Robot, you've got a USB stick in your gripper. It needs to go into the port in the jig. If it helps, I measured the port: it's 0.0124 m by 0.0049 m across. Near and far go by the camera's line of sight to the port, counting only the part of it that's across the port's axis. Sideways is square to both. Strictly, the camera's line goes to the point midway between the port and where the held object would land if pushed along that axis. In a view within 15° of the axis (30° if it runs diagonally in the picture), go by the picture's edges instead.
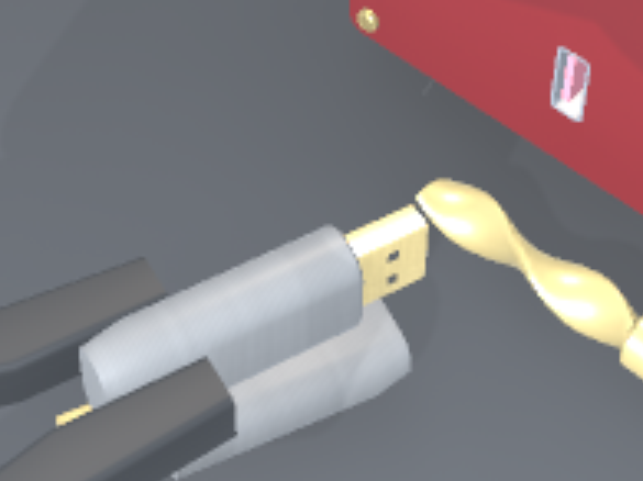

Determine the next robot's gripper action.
Tilt the USB stick's rear end 16 degrees down in the image and 8 degrees toward the camera, pivoting on its leading end. Shift the USB stick 2 mm up in the image and 3 mm toward the camera. Then guide it straight in.
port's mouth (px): [570, 85]
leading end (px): [419, 240]
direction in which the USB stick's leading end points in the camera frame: [0.85, -0.34, 0.40]
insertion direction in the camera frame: [0.64, -0.51, 0.57]
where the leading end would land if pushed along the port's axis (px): [568, 102]
